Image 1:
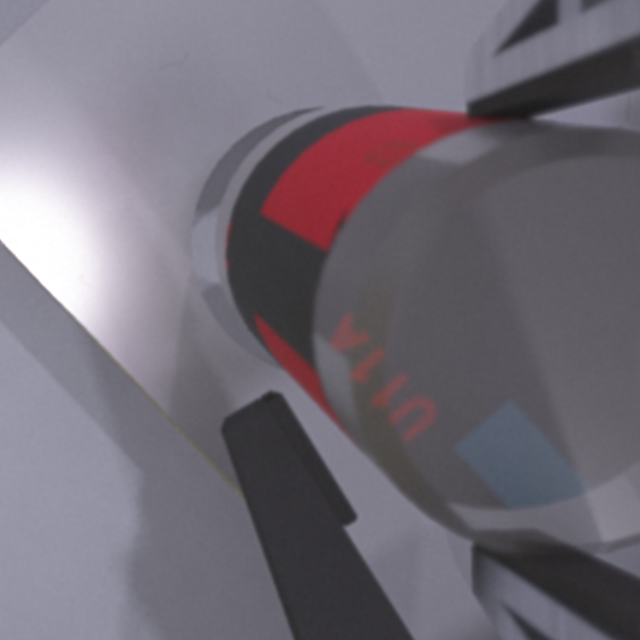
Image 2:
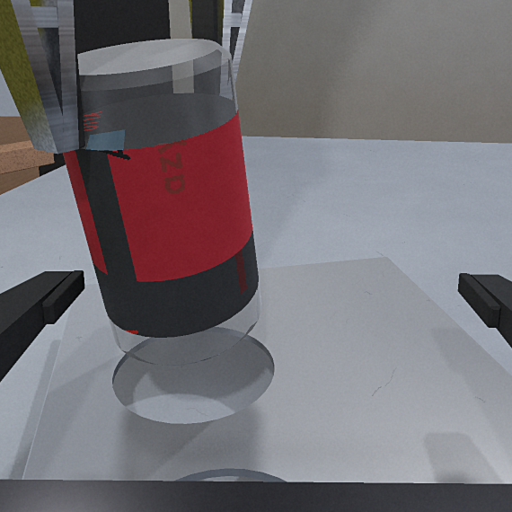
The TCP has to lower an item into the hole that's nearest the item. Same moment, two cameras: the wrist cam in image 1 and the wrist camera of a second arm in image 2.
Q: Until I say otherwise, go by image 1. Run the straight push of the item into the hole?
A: No. Swing the item's rear end 10° toward the top of the picture, pivoting on its leading end. Then guide it straight in.
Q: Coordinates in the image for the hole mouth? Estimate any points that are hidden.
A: (327, 242)
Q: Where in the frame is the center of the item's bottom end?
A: (346, 237)
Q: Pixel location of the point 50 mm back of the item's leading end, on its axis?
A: (527, 326)
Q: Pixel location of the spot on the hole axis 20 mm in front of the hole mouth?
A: (375, 238)
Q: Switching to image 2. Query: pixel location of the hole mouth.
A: (194, 368)
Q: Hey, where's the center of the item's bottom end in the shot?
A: (189, 318)
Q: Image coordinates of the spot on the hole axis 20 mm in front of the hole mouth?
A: (191, 289)
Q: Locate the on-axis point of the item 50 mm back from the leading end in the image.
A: (147, 105)
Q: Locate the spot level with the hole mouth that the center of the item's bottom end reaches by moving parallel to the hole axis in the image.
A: (191, 365)
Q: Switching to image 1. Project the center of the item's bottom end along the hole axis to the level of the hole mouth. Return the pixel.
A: (318, 240)
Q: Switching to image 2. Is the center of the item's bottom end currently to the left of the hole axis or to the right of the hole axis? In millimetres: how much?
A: left, 1 mm
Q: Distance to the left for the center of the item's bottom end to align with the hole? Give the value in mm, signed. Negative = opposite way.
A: -1
